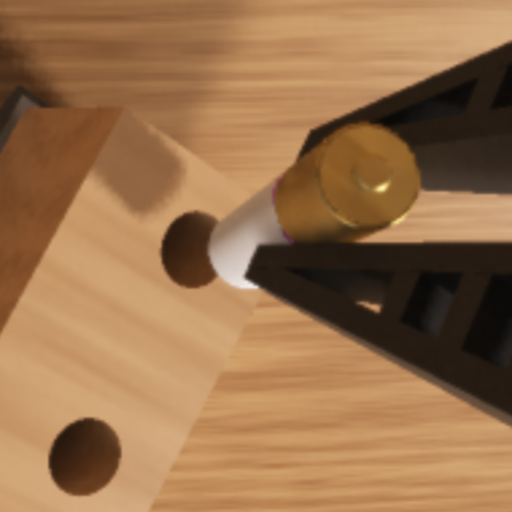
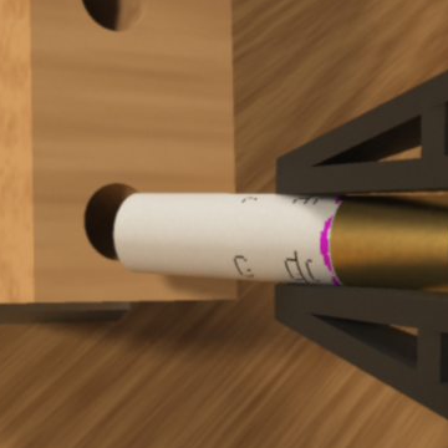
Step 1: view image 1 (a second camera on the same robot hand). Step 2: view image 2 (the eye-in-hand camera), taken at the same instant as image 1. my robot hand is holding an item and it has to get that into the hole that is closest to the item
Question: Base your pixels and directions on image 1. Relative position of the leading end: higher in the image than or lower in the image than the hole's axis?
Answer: Higher
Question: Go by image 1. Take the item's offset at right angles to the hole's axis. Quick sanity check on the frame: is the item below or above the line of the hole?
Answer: Above
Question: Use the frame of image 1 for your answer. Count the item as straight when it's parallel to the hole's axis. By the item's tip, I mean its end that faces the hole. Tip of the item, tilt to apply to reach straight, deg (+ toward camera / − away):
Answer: 21°
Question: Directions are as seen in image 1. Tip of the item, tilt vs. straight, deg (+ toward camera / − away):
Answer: -21°
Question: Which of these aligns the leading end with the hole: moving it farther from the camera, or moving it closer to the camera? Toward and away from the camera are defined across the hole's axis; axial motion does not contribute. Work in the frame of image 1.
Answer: Closer
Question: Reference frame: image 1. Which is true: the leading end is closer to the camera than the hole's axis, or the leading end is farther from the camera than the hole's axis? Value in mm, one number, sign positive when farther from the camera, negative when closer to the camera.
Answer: 2.6
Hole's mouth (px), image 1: [195, 249]
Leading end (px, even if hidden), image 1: [246, 250]
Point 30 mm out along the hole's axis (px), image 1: [329, 277]
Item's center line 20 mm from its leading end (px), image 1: [292, 222]
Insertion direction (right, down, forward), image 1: [-0.40, -0.10, 0.91]
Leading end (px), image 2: [136, 232]
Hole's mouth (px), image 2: [118, 222]
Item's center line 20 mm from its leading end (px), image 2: [270, 237]
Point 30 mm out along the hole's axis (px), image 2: [244, 203]
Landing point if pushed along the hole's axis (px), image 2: [105, 236]
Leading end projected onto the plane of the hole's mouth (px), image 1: [212, 243]
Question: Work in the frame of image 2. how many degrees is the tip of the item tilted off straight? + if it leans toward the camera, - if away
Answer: +23°
